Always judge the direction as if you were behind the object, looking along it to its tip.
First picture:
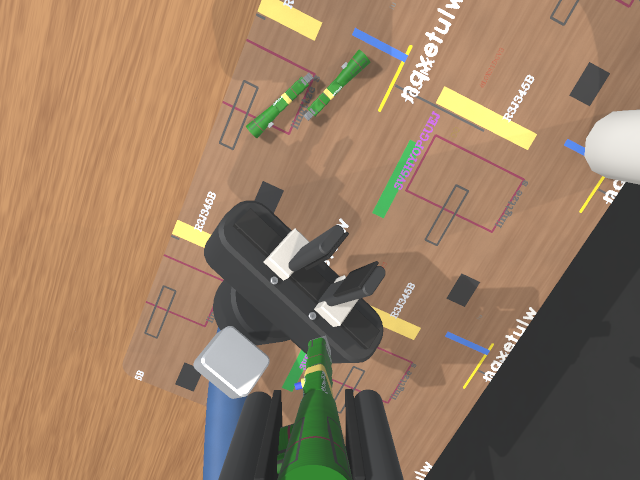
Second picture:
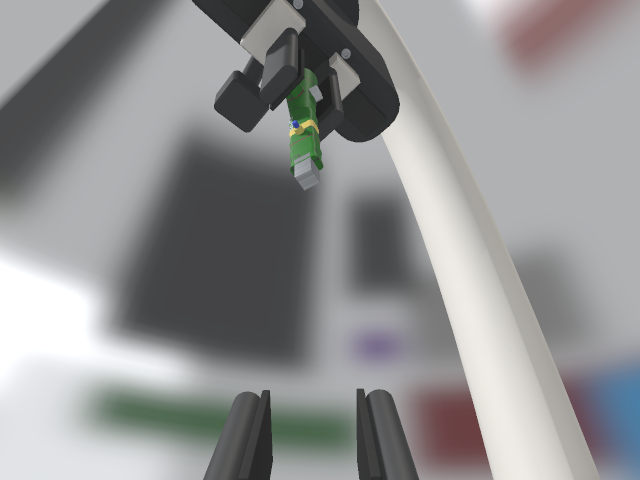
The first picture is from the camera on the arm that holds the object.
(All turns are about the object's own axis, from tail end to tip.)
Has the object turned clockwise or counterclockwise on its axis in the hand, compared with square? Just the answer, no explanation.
Counterclockwise
